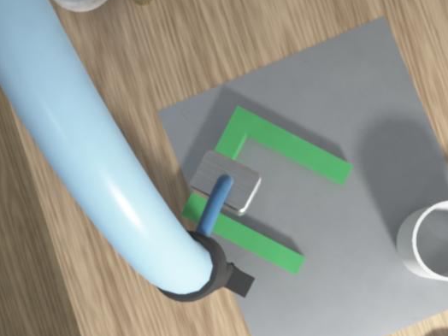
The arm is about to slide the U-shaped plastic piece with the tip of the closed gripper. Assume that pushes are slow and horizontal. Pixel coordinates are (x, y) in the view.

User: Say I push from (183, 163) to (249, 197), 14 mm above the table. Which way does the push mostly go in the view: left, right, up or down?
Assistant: right

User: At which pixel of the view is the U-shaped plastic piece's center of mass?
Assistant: (255, 185)

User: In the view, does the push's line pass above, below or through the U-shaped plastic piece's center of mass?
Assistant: Below it

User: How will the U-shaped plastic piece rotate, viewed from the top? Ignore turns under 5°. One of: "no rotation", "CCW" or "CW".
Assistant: CCW
